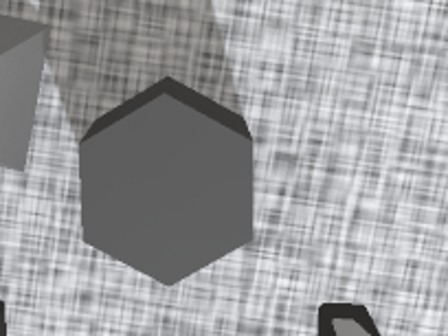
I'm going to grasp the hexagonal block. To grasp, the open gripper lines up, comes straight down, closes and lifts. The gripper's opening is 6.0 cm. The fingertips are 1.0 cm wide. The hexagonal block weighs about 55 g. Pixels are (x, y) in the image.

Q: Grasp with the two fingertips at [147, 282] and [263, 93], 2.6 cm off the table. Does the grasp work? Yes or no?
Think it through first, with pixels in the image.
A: Way in: clear.
The fingers overlap it by 1.0 cm from their tips.
Width at the pads: 4.4 cm
Once gripped, the pads press on it head-on.
Weight: about 55 g
Center of mass: [168, 175], 0.9 cm horizontally from the middle of where it's gripped
The pads can hold that.
Answer: Yes
